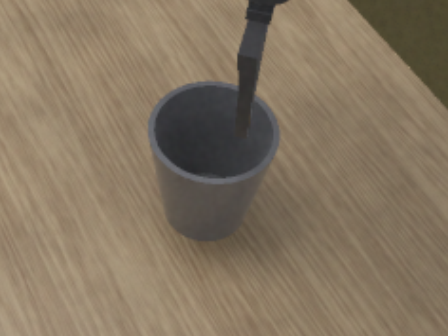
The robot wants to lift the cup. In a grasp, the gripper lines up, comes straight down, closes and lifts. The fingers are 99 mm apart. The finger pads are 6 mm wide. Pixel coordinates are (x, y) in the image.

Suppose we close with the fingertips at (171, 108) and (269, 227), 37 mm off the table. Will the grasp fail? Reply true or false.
false
